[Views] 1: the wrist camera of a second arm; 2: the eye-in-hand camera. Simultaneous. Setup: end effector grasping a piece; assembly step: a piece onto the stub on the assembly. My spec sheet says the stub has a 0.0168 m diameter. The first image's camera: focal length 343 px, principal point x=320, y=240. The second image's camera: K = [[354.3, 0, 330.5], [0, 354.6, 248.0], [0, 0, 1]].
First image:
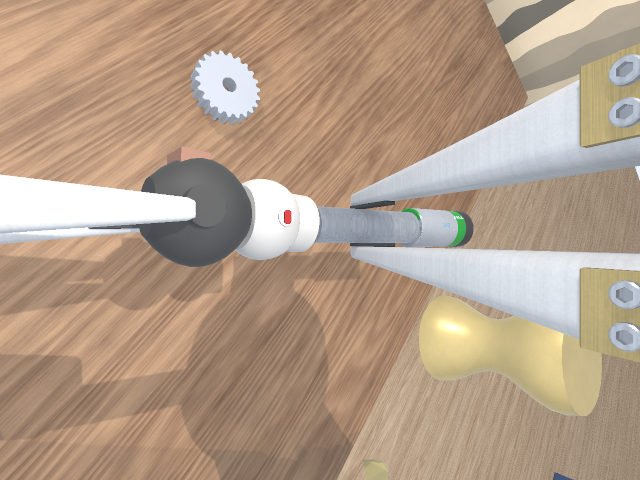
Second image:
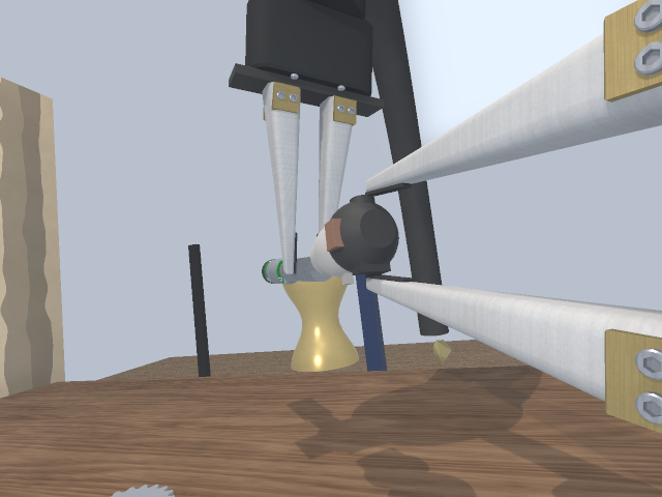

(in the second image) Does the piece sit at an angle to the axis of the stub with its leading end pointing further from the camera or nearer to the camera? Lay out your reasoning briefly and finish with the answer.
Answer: Leading end at x=328, y=257
50 mm back along its center line: x=367, y=234
If it were straight, that would be at x=373, y=251
The difference has a component of 3.4 px nearer to the camera
At about 1.77 px/mm, that's 3.4 / 1.77 = 1.9 mm
Its rear end leans asin(1.9 / 50) = 2° that way, so its leading end points further from the camera
=> further
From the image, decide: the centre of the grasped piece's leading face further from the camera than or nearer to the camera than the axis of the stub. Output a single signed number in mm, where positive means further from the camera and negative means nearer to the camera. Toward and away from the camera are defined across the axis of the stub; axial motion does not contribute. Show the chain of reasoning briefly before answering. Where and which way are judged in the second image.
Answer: The second image: leading end at x=328, y=257, stub at x=322, y=268
The first image: leading end at x=301, y=224, stub at x=311, y=224
Let g be the gap along the axis, d the offset away from the second image's camera, and s the offset downward in the second image
s ≈ -6.5 mm
In the second image it looks 4.4 mm out along the axis: 0.41 g + 0.91 d + 0.03 s = 4.4
In the first image it looks 4.5 mm out along the axis: 0.86 g - 0.08 d + 0.51 s = 4.5
Solving: g = 9.2 mm, d = 0.9 mm
=> 0.9
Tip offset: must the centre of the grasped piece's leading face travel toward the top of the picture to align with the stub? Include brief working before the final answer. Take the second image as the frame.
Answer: Leading end at x=328, y=257, stub at x=322, y=268
Gap along the axis ≈ 9.2 mm
Pushed straight on, it lands at x=322, y=257
Its miss has a component of 10.3 px toward the top of the picture
Scale that way ≈ 1.59 px/mm
Offset = 10.3 / 1.59 = 6.5 mm
=> no
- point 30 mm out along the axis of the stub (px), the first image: x=248, y=222
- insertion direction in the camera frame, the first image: [0.84, 0.00, 0.54]
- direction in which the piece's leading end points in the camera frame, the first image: [0.75, 0.06, 0.66]
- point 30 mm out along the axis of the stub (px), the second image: x=344, y=266
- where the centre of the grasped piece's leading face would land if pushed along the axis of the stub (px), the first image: x=319, y=224
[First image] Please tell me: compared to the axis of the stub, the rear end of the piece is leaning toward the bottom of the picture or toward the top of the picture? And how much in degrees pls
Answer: 4 degrees up
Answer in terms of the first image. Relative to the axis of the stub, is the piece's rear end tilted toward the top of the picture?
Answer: yes
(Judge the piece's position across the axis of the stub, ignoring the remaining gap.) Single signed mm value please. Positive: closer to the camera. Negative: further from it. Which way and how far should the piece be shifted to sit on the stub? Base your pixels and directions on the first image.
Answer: -6.5
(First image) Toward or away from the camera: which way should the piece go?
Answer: Away from the camera
